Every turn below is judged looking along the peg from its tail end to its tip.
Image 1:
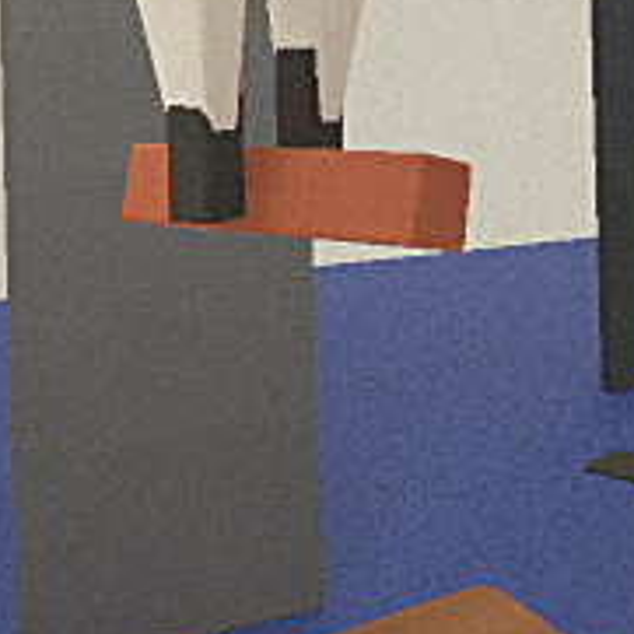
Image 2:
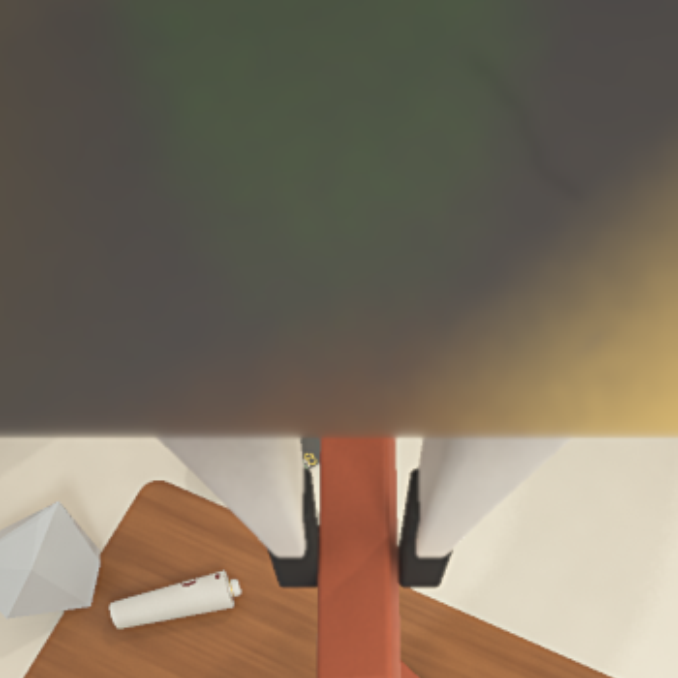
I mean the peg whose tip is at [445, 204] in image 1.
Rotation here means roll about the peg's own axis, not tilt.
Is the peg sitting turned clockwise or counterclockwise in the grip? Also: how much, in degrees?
Counterclockwise, 12°
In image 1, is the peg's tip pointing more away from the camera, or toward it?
Toward
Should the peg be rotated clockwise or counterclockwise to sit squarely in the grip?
Clockwise
